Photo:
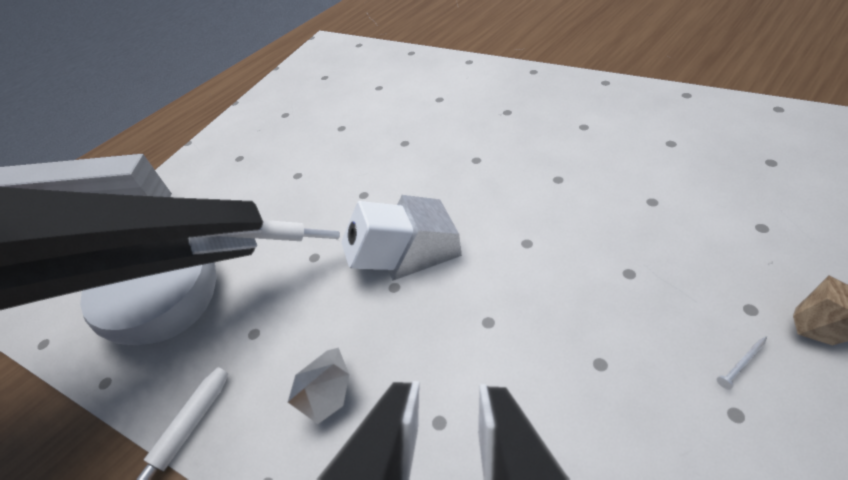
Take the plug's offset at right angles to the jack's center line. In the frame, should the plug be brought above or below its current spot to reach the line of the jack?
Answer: Above

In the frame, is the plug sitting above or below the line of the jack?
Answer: Below

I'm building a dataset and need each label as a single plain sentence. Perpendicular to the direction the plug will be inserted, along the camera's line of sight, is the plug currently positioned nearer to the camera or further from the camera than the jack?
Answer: It is positioned further from the camera.

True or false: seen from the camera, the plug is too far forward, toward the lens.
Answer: False
